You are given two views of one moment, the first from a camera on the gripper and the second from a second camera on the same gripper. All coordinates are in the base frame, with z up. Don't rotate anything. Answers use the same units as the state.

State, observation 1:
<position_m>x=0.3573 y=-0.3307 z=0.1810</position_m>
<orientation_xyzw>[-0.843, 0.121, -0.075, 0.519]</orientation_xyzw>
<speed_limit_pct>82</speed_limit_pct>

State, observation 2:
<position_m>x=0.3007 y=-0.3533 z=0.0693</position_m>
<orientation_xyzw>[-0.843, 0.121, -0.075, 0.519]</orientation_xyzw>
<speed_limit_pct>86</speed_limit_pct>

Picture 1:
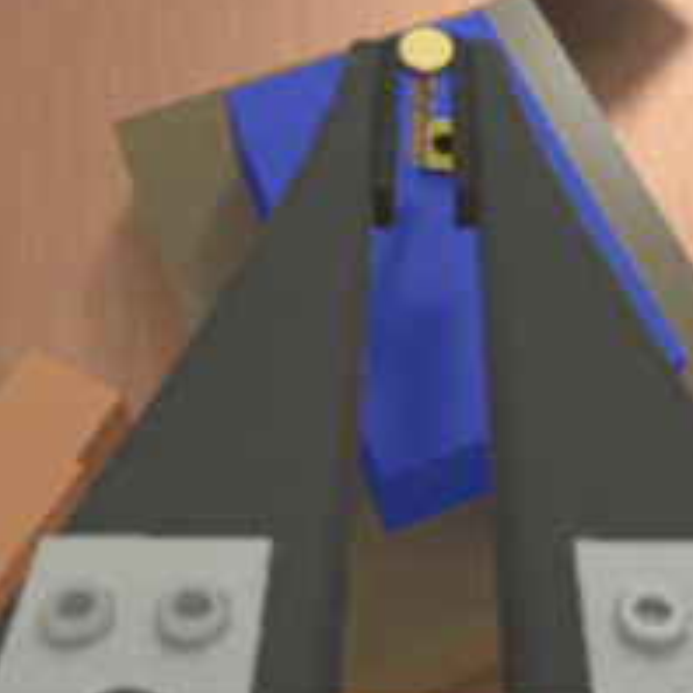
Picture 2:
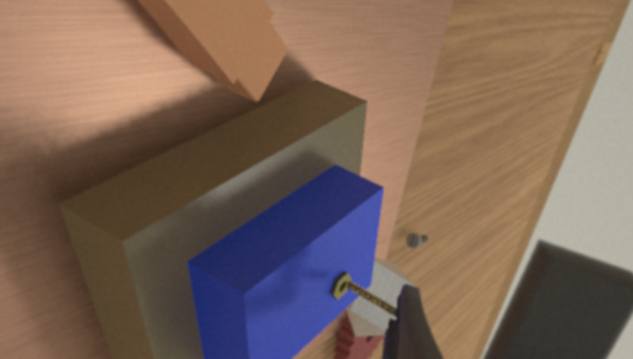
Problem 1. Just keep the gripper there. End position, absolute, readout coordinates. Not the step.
x=0.3007 y=-0.3533 z=0.0693

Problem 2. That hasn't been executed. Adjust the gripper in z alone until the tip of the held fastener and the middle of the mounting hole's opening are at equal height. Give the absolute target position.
x=0.3007 y=-0.3533 z=0.0654
